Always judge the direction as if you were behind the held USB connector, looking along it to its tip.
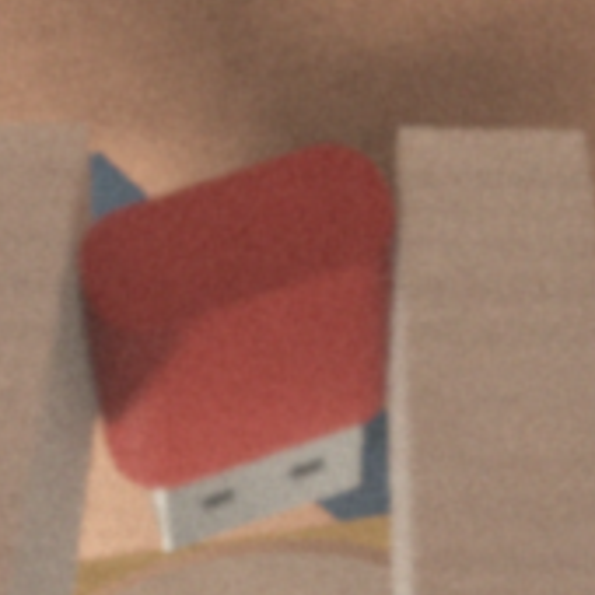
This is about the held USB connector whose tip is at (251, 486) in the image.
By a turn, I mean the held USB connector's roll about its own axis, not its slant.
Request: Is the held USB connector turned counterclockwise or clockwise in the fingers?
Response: counterclockwise
